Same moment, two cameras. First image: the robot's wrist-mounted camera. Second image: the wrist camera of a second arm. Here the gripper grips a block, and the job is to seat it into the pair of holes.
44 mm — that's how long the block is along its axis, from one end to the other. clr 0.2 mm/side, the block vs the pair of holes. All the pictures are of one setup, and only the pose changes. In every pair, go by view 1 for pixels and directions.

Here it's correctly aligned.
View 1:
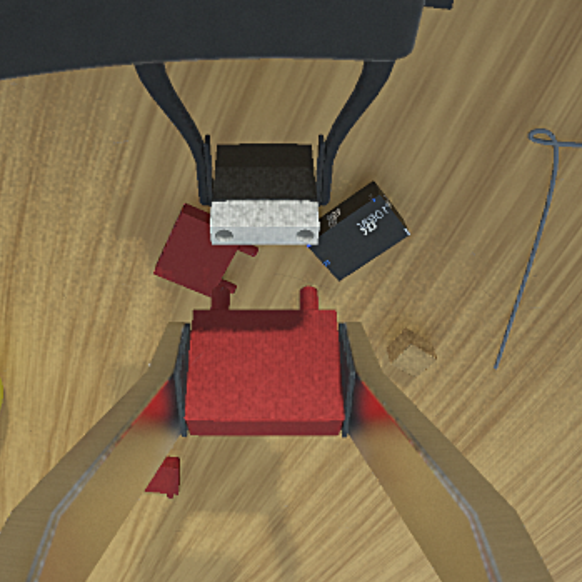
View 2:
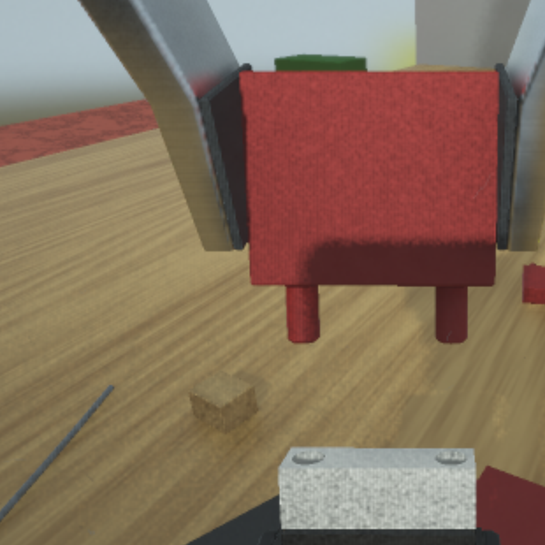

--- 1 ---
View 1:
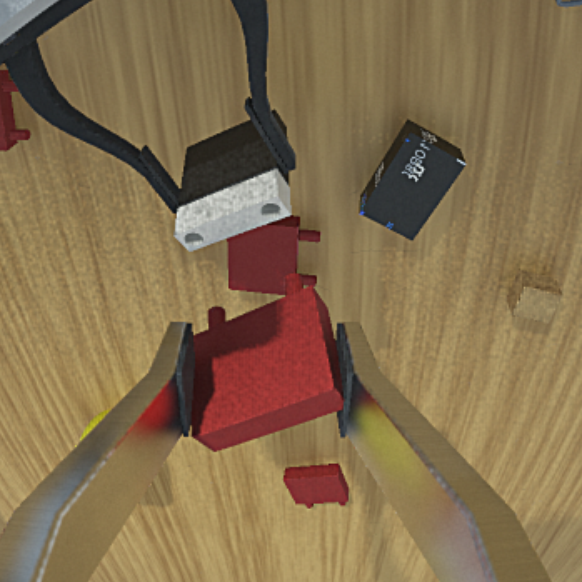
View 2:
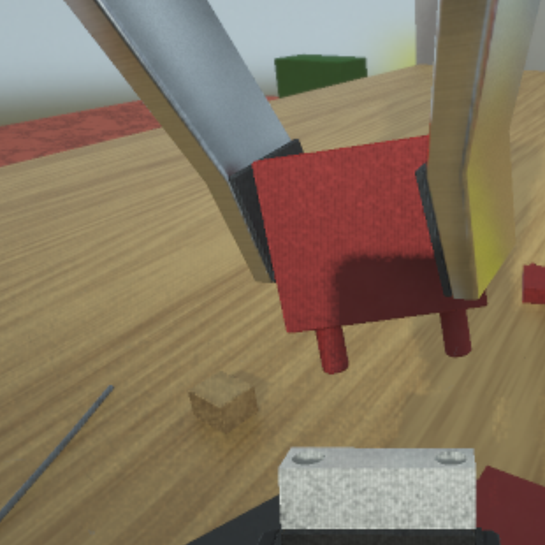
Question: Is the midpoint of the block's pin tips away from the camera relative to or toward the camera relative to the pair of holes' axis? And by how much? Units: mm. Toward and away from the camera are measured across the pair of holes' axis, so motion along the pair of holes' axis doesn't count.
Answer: away, 16.3 mm
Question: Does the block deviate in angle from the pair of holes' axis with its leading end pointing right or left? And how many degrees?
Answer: left, 5.7°
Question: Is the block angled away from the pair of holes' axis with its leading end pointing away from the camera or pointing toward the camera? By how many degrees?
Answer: away, 6.5°
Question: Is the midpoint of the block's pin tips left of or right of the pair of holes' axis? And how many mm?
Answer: right, 7.3 mm
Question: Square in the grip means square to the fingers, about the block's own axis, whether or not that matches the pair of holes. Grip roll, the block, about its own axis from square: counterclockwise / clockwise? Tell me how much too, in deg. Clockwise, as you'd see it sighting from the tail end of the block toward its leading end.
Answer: counterclockwise, 27.4°
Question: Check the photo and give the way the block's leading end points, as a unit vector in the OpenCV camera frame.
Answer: [-0.09, -0.78, 0.61]

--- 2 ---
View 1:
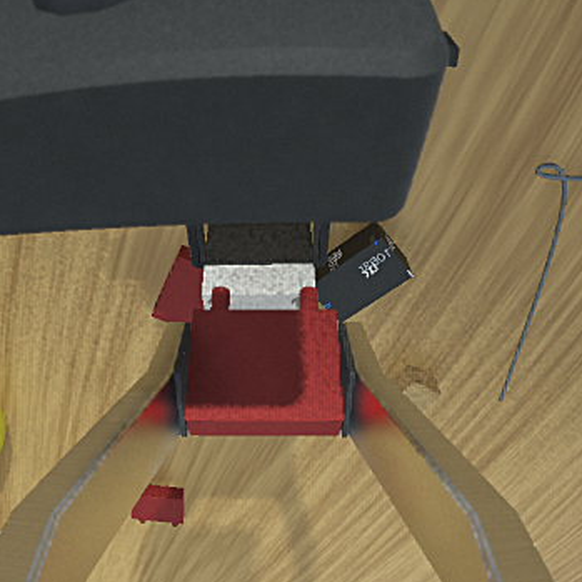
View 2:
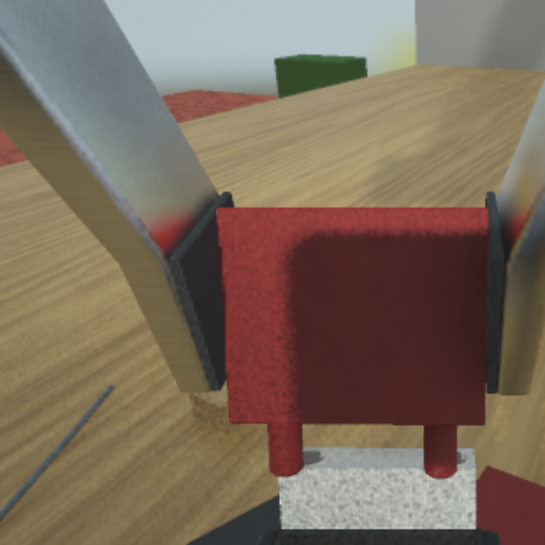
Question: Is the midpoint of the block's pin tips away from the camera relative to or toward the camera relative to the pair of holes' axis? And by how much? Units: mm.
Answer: toward, 7.8 mm
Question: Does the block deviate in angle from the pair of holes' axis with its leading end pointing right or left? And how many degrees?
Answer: 0.0°
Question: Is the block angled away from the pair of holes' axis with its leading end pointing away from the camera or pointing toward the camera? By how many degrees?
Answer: 0.0°
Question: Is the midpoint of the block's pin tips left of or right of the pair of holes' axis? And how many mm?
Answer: right, 1.7 mm
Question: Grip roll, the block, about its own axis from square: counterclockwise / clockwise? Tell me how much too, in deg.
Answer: 0.0°
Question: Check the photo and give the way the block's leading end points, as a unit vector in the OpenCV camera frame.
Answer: [0.01, -0.85, 0.53]

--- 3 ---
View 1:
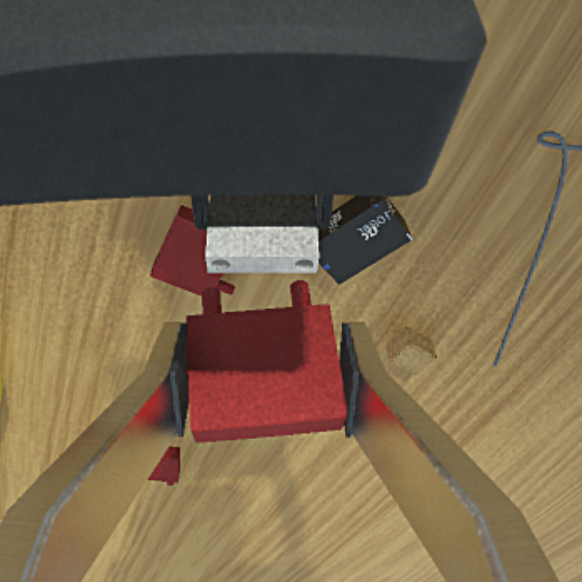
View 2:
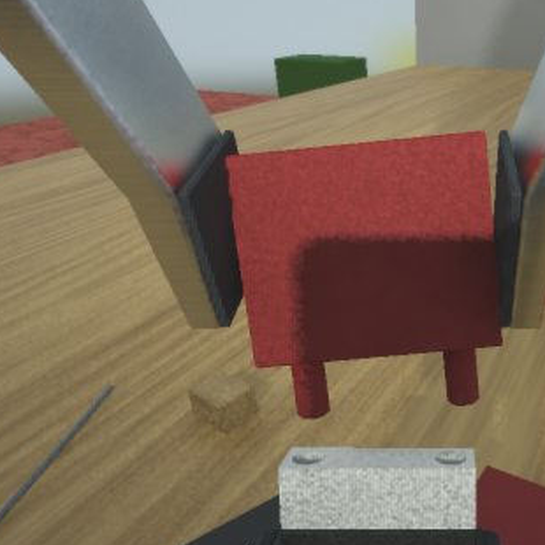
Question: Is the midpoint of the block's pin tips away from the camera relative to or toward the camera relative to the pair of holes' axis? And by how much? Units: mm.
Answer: toward, 3.6 mm
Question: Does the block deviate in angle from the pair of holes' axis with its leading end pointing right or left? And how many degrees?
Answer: left, 5.4°
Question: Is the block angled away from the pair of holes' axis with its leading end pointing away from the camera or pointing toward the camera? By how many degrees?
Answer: toward, 0.1°
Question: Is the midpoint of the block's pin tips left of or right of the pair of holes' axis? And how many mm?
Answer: left, 2.2 mm
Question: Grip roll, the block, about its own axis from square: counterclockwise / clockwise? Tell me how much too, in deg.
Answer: 0.0°
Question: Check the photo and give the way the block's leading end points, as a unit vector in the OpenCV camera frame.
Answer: [-0.09, -0.88, 0.46]

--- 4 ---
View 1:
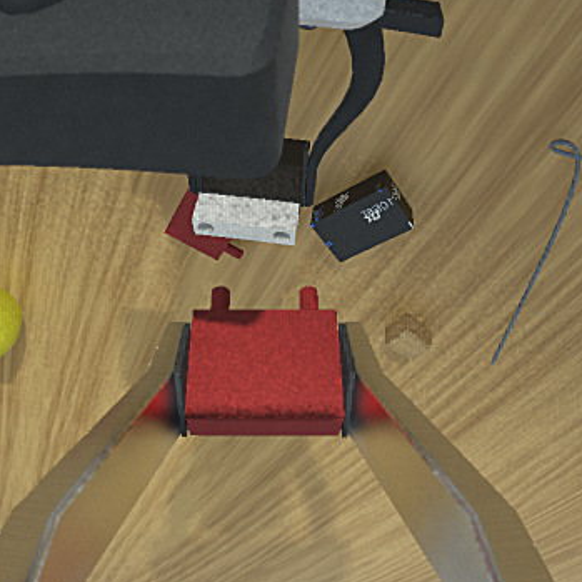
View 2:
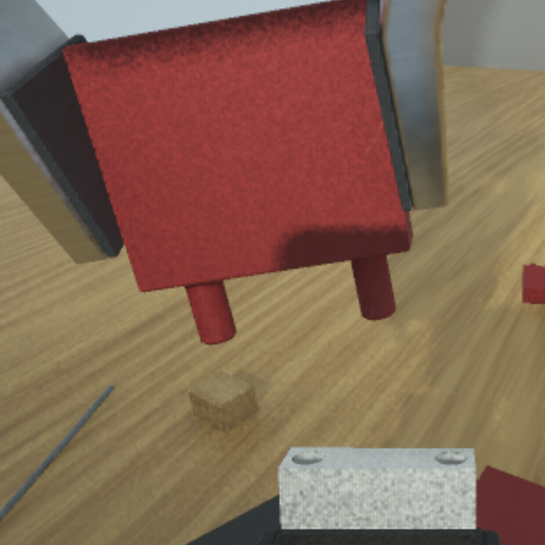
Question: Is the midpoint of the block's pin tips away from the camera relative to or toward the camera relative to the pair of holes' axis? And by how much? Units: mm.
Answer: toward, 10.6 mm
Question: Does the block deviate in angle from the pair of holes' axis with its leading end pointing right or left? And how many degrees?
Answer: left, 7.8°
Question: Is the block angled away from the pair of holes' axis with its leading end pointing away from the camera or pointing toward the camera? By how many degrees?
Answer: away, 8.5°
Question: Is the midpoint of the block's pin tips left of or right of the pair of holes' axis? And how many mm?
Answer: right, 10.1 mm
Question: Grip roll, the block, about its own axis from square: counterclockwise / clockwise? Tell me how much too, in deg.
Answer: 0.0°
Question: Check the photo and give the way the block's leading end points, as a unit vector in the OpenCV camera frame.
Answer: [0.01, -0.85, 0.53]
